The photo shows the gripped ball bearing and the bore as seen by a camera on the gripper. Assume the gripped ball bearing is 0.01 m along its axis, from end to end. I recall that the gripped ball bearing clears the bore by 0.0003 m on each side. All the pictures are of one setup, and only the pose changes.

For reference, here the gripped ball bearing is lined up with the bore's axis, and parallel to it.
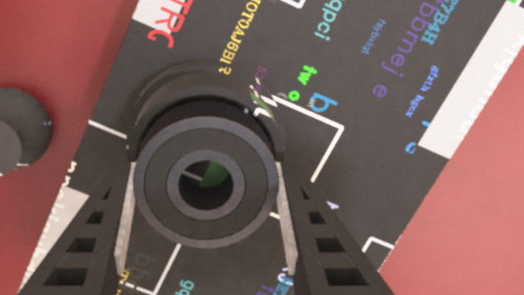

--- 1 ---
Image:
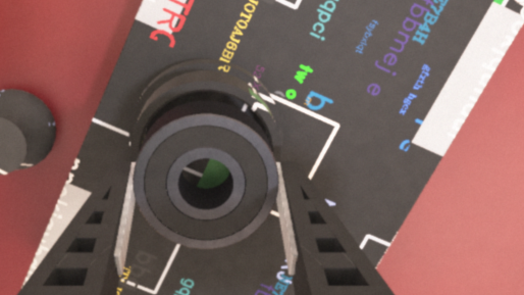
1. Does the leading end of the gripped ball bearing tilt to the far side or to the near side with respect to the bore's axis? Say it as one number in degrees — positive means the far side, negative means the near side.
0.1
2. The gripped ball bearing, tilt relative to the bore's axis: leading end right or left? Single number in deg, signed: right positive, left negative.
0.1
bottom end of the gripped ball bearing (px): x=205, y=164

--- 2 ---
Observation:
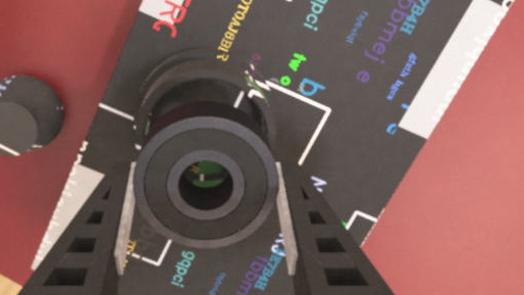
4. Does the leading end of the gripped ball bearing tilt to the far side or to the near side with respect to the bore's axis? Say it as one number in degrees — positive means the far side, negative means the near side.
0.0
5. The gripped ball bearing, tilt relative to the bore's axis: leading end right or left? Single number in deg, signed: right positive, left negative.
0.1
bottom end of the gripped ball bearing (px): x=205, y=164

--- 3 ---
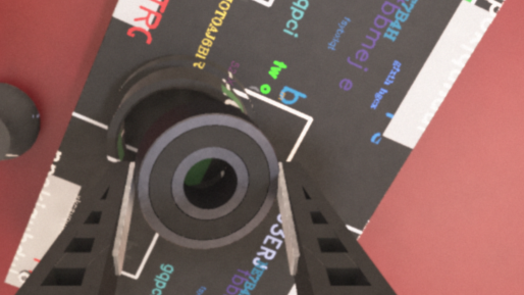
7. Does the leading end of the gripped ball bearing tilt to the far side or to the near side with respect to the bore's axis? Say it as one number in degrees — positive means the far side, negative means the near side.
3.5
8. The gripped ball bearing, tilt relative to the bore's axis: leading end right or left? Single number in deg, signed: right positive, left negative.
-10.8
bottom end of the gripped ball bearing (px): x=202, y=164

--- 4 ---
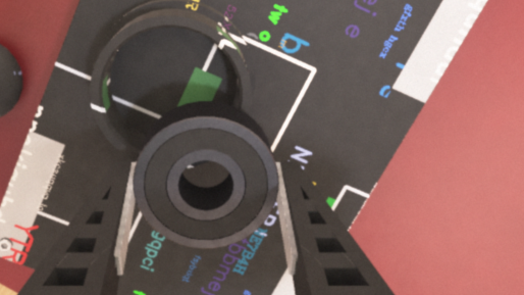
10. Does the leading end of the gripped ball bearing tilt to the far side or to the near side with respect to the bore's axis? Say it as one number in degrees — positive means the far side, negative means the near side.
0.0
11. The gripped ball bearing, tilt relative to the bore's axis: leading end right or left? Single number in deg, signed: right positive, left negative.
0.0
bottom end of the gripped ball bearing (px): x=205, y=164

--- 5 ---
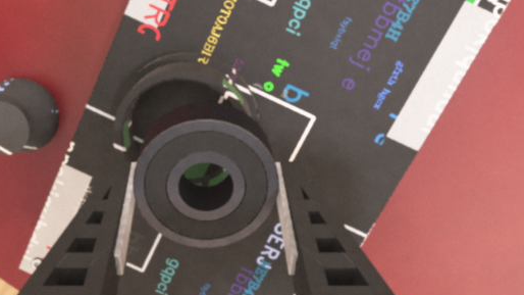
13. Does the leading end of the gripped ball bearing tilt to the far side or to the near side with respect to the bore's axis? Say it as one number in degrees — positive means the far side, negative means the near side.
-4.4
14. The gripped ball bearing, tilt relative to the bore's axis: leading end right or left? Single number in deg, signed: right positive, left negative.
-6.3
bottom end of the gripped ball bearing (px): x=205, y=164

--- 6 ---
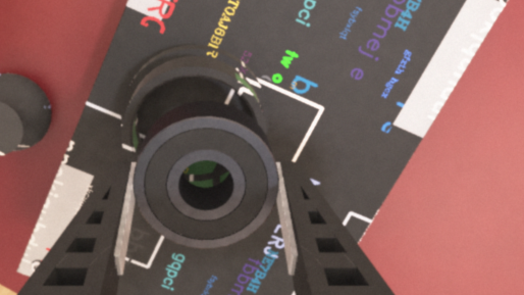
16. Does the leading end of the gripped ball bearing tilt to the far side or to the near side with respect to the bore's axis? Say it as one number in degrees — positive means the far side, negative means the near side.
0.0
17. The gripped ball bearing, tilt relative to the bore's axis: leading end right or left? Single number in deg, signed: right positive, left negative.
-0.4
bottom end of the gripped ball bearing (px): x=205, y=164

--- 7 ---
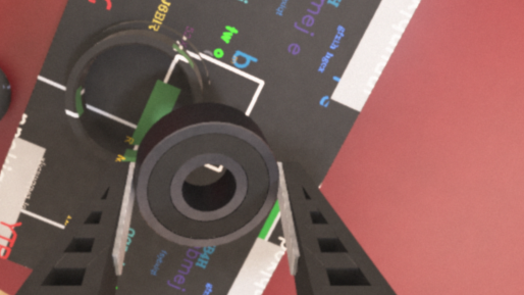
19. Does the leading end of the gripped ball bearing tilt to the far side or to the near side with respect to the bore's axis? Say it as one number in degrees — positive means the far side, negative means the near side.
-6.0
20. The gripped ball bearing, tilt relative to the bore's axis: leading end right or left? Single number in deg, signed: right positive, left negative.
-10.0
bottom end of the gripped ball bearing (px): x=202, y=163
